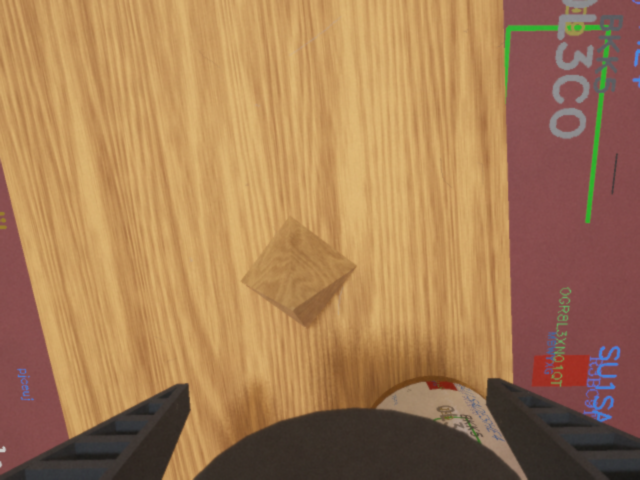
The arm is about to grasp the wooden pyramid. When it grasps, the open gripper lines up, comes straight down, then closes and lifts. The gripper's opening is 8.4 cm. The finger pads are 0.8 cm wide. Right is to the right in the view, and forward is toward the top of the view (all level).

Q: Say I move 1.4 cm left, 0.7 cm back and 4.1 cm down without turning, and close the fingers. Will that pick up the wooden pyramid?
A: No.
